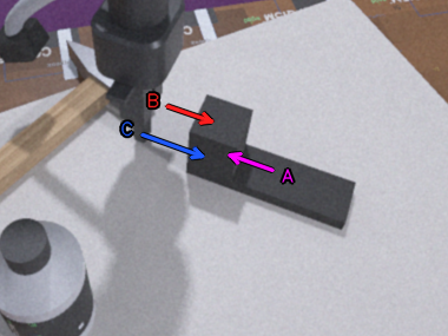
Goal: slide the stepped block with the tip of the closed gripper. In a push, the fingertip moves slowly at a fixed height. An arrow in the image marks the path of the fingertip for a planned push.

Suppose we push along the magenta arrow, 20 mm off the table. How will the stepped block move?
It slides along with almost no turn.
